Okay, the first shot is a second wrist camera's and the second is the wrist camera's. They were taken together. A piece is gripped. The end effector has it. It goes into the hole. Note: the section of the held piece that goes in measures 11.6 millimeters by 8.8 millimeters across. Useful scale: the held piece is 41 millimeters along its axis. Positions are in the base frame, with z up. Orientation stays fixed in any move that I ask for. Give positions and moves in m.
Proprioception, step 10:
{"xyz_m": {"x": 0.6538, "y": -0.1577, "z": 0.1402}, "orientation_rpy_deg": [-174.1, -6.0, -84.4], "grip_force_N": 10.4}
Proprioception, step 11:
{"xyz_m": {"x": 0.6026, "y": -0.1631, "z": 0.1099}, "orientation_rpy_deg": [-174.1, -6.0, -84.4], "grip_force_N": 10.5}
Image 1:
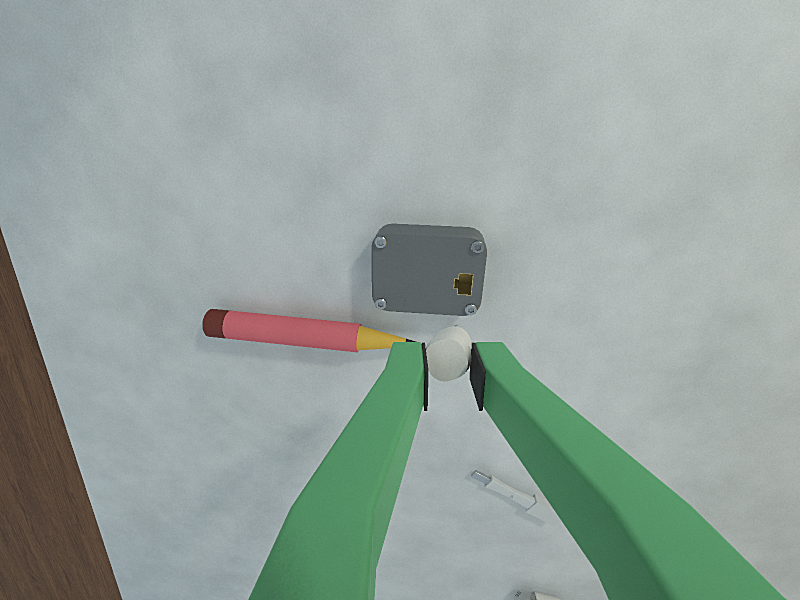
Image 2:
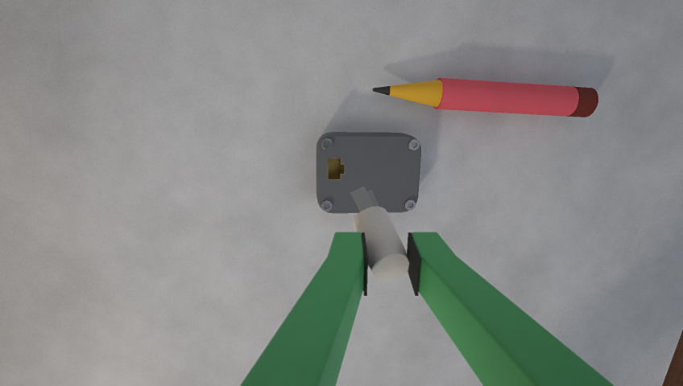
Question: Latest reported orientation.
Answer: [-174.1, -6.0, -84.4]
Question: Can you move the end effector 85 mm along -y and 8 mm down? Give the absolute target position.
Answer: {"x": 0.6026, "y": -0.2481, "z": 0.1019}
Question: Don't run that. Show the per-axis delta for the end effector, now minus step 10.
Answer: {"x": -0.0512, "y": -0.0054, "z": -0.0303}
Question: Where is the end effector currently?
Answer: {"x": 0.6026, "y": -0.1631, "z": 0.1099}
